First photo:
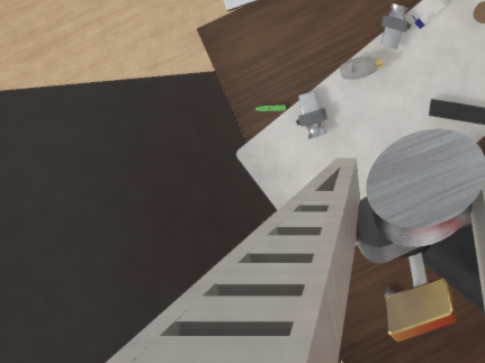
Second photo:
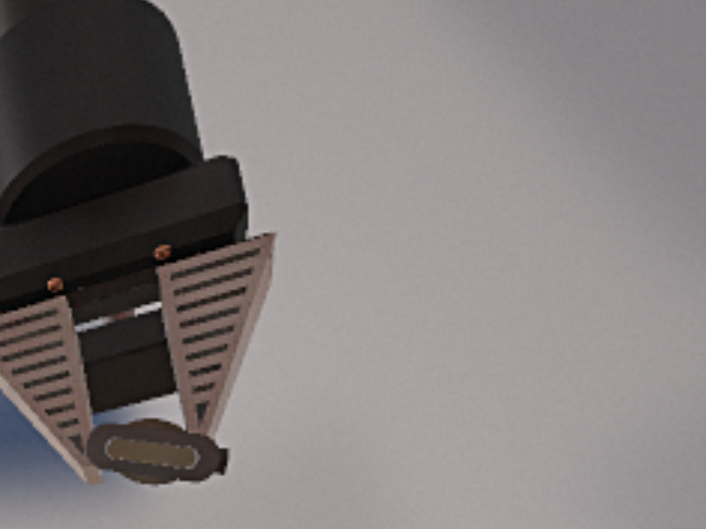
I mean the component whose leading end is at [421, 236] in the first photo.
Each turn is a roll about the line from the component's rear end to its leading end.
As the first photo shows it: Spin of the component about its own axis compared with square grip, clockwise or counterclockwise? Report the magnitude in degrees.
21.4° counterclockwise

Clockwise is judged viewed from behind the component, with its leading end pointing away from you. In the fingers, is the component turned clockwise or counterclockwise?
Counterclockwise

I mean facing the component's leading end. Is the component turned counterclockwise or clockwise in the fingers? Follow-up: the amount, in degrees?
21.4° clockwise
